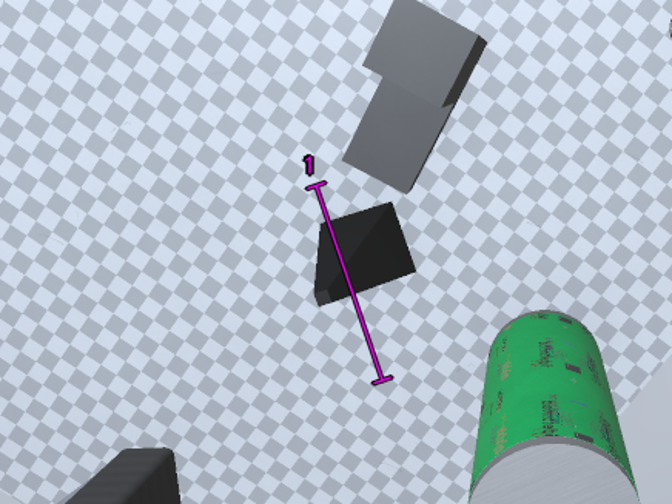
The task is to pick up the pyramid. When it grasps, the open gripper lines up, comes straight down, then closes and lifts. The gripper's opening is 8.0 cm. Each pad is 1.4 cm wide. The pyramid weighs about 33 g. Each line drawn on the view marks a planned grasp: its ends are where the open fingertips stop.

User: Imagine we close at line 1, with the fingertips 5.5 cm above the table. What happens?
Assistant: It's held firmly, and lifts cleanly.
